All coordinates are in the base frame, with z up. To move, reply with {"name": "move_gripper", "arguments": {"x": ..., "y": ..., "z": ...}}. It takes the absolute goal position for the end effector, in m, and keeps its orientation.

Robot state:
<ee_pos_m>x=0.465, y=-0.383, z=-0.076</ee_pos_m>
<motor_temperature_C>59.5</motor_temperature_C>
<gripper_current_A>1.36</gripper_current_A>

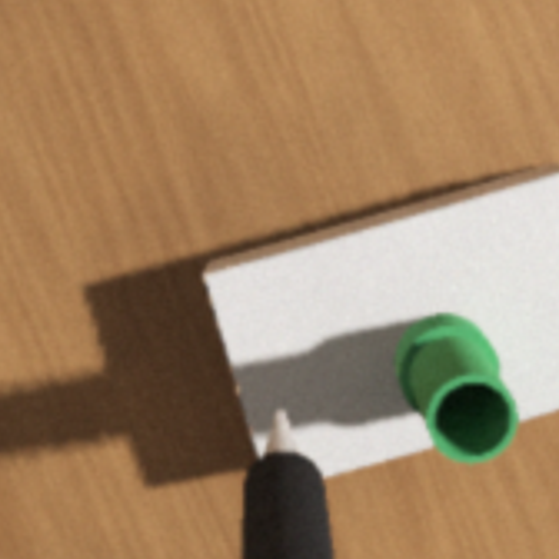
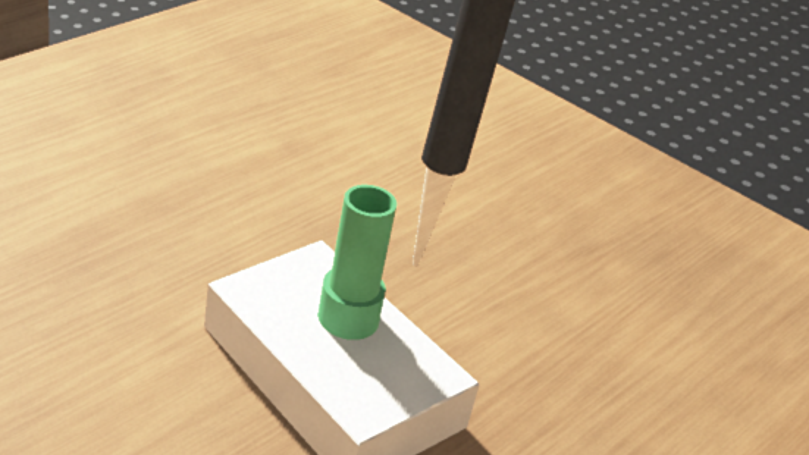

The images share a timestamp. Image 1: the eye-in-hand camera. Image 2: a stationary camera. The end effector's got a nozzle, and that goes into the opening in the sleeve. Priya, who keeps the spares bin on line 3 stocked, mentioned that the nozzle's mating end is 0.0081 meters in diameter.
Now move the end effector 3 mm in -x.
{"name": "move_gripper", "arguments": {"x": 0.462, "y": -0.383, "z": -0.076}}
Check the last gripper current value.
1.36 A
